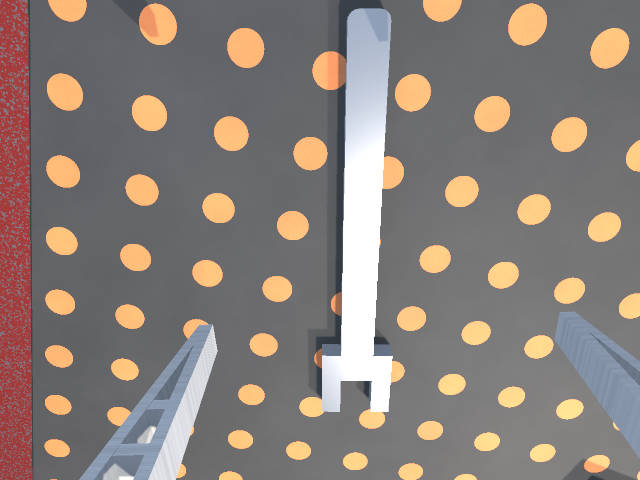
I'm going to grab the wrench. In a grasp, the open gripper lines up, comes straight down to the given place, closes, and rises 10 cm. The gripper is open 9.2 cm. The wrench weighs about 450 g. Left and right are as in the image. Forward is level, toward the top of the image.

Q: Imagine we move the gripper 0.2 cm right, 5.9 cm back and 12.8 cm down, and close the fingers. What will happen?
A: It's held firmly, and lifts cleanly.

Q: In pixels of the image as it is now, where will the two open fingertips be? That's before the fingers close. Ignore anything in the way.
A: (276, 288) and (435, 282)

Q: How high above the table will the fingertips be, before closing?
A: 0.4 cm

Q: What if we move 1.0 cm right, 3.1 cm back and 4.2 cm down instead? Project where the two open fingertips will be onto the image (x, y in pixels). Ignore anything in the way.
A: (273, 337) and (515, 329)

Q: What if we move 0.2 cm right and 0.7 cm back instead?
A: (225, 359) and (559, 348)

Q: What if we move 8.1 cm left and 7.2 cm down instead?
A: (60, 233) and (279, 223)

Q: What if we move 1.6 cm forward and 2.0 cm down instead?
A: (224, 252) and (537, 240)
